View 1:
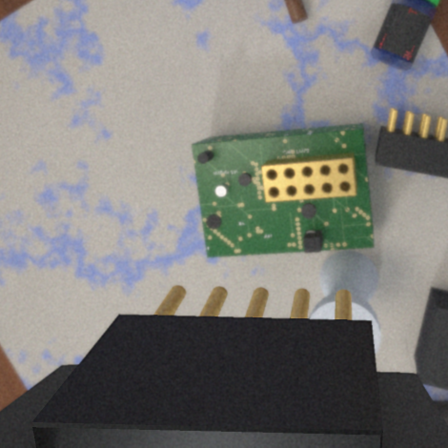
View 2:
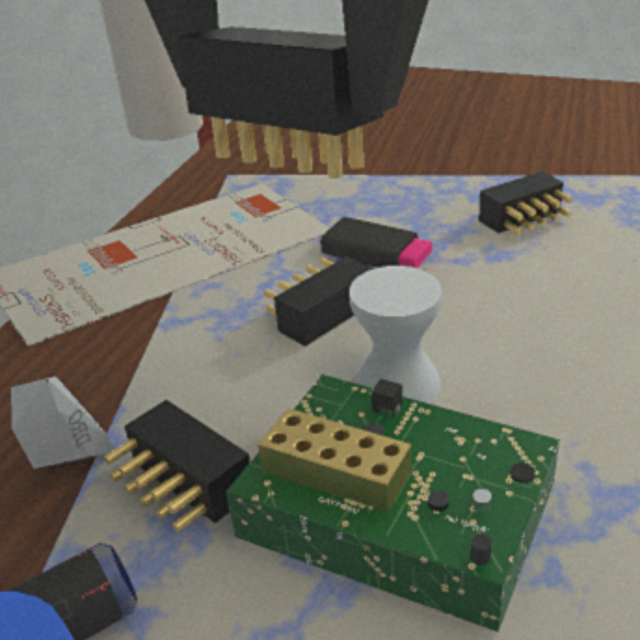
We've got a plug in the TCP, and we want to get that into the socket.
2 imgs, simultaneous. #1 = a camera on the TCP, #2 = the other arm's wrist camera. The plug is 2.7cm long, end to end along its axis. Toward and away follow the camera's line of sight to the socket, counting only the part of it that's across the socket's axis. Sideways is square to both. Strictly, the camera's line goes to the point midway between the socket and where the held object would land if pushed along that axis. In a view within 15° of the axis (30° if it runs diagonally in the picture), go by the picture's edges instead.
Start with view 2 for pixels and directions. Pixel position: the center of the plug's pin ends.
[288, 161]

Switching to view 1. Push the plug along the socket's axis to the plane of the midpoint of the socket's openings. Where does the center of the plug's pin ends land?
[321, 180]

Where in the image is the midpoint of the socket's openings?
[308, 180]

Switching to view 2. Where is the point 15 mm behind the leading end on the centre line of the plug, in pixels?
[282, 94]

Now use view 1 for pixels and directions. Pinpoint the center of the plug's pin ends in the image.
[261, 311]

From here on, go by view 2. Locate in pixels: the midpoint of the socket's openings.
[334, 443]

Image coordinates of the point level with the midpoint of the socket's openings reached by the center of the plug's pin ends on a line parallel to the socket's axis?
[317, 437]

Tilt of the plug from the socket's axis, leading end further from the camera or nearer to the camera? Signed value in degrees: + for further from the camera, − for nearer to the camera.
-7.6

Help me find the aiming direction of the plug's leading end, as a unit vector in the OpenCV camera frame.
[0.01, 0.89, 0.46]

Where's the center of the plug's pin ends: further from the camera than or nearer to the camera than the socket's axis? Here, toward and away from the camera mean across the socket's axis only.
Further

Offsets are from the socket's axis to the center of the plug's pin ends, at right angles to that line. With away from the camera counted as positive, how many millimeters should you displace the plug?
-3 mm

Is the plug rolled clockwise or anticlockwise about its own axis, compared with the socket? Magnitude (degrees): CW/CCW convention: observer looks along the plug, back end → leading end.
7.7° clockwise

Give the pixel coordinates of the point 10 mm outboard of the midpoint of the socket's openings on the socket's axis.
[332, 417]

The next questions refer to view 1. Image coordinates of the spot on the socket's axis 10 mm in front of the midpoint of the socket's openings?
[303, 188]
